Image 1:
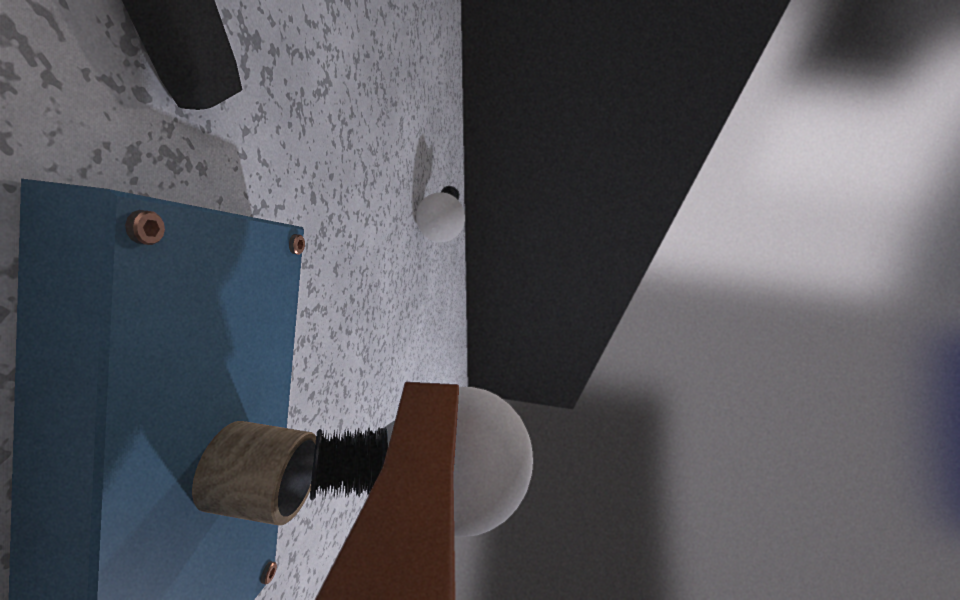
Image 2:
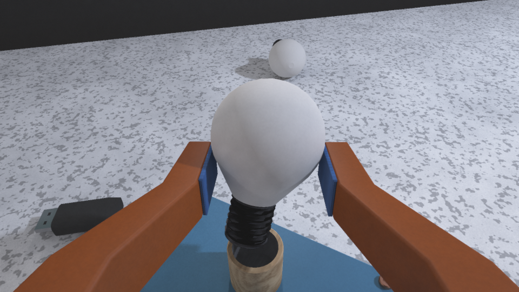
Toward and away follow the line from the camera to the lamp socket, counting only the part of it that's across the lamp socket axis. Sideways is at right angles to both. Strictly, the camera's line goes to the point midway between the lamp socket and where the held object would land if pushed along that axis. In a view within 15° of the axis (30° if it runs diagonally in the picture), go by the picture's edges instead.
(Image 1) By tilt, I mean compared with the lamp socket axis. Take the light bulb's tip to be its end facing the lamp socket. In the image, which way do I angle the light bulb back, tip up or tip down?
Tip up

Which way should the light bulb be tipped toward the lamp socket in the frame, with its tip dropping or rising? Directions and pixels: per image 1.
rising

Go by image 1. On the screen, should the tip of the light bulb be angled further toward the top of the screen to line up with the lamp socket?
Yes

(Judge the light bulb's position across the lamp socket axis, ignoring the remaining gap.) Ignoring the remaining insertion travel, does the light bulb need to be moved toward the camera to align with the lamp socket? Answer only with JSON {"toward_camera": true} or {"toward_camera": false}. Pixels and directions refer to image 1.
{"toward_camera": false}

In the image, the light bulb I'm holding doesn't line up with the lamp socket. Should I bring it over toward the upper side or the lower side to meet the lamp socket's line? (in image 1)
lower

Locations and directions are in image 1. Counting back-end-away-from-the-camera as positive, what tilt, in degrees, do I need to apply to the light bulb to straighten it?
-22 degrees
